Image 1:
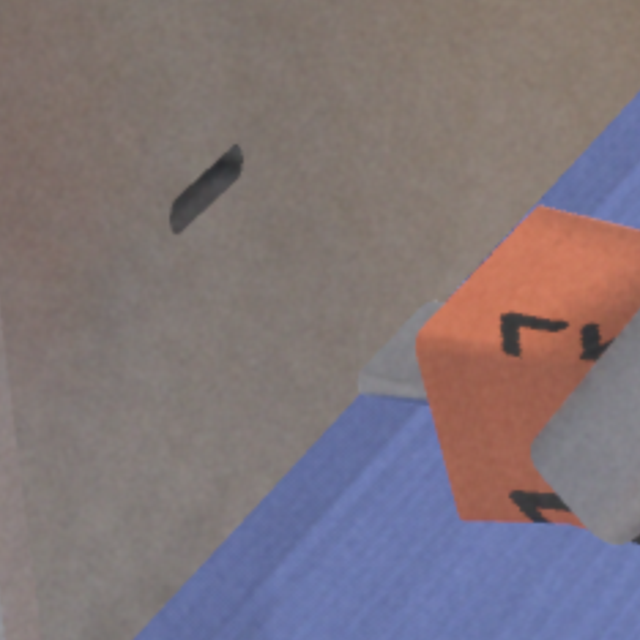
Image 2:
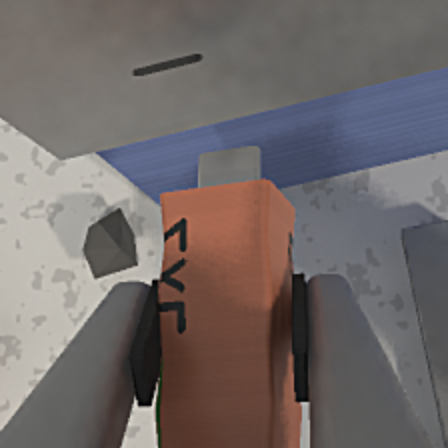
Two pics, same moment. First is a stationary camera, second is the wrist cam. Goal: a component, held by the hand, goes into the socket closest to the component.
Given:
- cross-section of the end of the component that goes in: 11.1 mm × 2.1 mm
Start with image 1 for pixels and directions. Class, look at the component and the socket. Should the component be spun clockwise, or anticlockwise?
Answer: clockwise
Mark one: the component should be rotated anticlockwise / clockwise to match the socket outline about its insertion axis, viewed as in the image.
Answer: clockwise
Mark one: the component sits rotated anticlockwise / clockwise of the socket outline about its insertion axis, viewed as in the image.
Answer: anticlockwise
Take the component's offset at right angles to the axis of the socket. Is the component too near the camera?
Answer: No
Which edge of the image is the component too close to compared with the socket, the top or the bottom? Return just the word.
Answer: bottom
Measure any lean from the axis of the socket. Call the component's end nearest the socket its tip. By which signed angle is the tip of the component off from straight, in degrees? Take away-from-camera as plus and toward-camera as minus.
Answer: +10°
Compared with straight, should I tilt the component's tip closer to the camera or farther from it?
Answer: Closer to the camera.
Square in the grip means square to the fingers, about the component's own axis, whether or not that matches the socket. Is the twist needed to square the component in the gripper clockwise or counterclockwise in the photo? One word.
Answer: clockwise
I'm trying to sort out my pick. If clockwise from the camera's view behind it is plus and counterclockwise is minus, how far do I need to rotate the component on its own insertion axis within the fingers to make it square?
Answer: 14°
